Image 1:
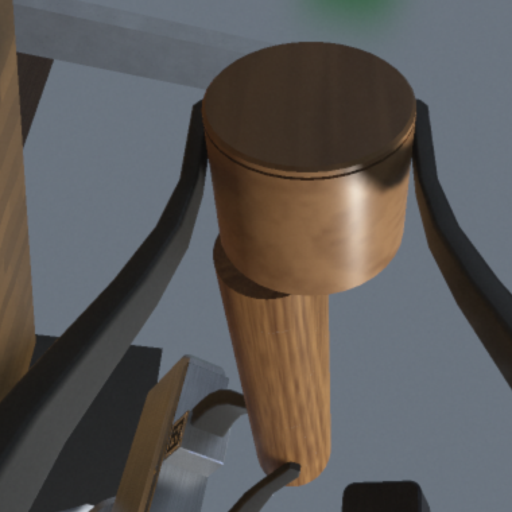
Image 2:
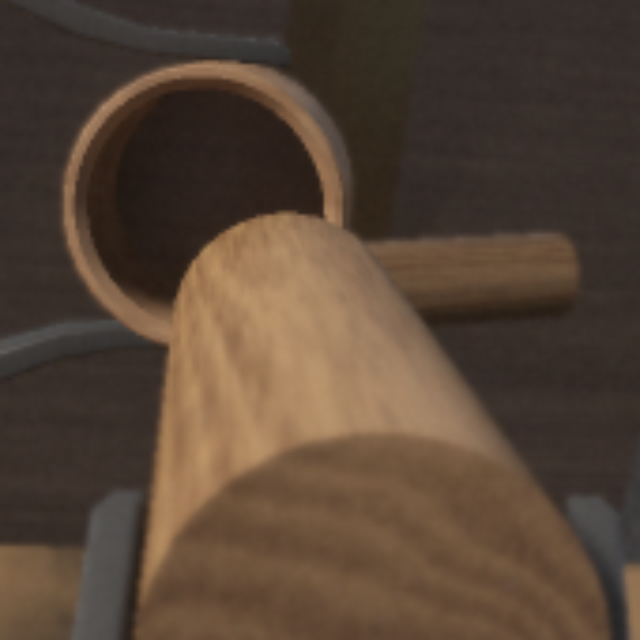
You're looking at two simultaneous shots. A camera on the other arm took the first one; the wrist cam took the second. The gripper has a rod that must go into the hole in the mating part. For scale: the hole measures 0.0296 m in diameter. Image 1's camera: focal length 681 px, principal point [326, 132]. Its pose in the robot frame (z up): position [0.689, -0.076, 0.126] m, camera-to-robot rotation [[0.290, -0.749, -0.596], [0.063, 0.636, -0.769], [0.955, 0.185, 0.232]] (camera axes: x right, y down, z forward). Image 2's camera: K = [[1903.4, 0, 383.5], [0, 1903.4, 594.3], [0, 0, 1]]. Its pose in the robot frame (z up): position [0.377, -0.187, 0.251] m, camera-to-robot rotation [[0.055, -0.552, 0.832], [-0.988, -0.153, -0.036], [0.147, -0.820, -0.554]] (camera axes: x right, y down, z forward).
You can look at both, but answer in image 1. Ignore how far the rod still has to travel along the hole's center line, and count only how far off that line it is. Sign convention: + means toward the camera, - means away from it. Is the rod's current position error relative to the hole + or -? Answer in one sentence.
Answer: The error is -.
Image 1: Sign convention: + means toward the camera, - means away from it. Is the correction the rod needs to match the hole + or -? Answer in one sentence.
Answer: The correction is +.
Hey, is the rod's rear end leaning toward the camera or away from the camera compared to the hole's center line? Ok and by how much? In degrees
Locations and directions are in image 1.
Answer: Away, 6°
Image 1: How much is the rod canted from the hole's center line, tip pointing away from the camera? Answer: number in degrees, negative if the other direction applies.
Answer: -6
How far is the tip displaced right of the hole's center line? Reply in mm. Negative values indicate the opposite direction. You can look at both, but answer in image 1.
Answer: -8.8
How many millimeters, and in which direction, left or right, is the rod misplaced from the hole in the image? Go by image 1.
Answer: 8.8 mm, left
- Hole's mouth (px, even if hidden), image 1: [311, 221]
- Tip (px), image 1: [270, 248]
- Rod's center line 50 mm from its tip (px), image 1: [282, 353]
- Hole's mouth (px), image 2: [204, 212]
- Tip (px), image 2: [287, 329]
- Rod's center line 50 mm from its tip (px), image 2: [309, 415]
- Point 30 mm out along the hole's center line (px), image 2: [177, 239]
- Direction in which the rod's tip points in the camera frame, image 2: [-0.09, -0.29, 0.95]
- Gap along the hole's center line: 22.2 mm
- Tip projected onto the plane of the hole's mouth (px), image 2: [297, 301]
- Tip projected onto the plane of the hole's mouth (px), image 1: [264, 177]
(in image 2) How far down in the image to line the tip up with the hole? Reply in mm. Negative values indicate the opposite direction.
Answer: -11.0
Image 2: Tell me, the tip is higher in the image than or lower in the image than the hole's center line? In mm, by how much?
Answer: Lower, 11.0 mm
